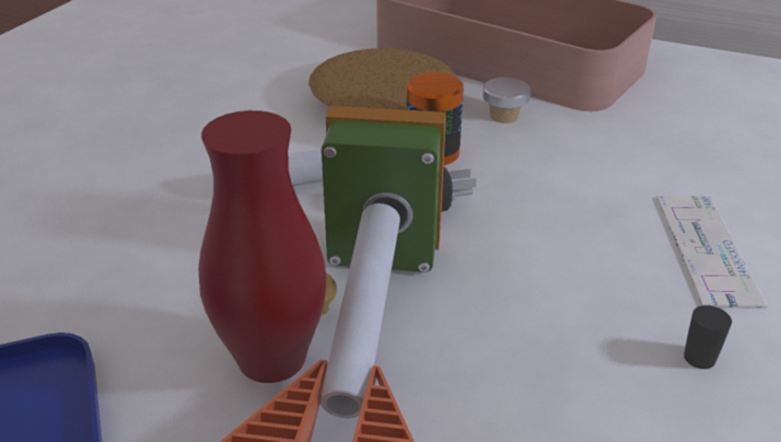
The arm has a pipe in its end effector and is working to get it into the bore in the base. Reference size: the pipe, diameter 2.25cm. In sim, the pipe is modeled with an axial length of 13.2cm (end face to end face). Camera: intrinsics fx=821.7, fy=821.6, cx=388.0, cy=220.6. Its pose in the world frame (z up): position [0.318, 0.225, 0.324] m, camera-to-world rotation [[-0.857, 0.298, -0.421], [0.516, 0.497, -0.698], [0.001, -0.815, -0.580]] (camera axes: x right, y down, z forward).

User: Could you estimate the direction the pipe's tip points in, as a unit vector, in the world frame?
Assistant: [-0.62, -0.78, 0.13]

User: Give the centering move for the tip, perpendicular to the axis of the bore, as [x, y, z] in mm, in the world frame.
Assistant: [-2.7, 2.1, 0.0]

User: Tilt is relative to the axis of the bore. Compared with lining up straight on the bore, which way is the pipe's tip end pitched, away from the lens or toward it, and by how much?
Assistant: Toward the lens, 7°

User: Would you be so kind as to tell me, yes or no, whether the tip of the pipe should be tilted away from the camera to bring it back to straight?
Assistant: Yes

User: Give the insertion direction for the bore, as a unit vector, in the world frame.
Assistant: [-0.61, -0.79, 0.00]

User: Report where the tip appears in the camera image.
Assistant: [380, 218]

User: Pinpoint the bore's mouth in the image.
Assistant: [387, 214]

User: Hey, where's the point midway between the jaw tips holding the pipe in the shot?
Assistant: [350, 368]

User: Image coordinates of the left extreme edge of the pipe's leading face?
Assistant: [362, 214]

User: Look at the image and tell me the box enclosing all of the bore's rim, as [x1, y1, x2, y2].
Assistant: [368, 198, 406, 230]

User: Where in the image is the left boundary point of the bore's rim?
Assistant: [368, 210]

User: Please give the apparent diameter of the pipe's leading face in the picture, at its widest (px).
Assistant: 38

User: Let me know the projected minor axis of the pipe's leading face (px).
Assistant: 28

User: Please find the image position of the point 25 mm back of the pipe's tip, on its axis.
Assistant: [374, 247]

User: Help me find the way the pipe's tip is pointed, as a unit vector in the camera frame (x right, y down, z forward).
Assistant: [0.13, -0.67, 0.73]

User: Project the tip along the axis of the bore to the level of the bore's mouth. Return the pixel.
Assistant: [381, 214]
